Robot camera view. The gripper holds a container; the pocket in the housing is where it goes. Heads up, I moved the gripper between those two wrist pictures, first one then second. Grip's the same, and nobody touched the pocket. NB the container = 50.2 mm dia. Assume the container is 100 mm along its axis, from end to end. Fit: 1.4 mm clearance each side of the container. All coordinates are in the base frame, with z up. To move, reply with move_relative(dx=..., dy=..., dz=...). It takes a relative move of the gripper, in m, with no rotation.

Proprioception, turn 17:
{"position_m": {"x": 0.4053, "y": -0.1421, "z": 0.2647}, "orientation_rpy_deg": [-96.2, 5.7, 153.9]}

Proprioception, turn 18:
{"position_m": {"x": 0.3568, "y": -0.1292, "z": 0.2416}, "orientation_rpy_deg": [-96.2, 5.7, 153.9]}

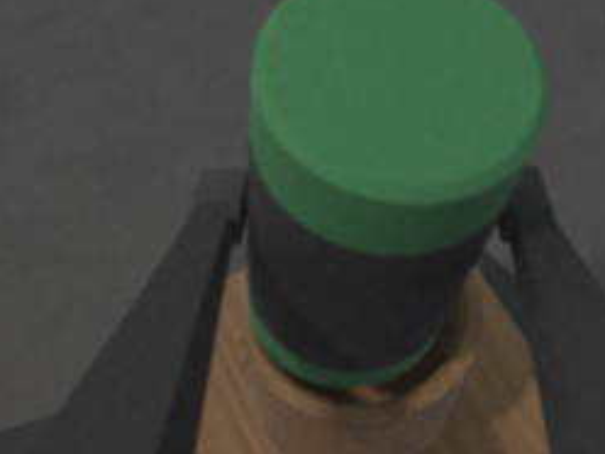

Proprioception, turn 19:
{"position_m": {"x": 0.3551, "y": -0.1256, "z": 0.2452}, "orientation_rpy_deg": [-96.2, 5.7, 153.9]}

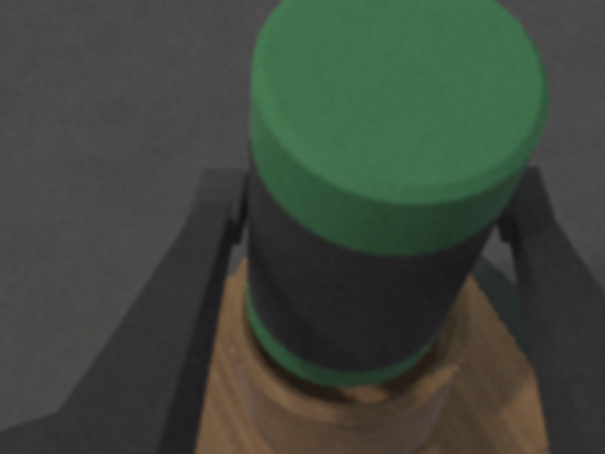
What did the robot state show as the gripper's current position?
{"x": 0.3551, "y": -0.1256, "z": 0.2452}

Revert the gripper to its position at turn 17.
move_relative(dx=0.0502, dy=-0.0165, dz=0.0195)
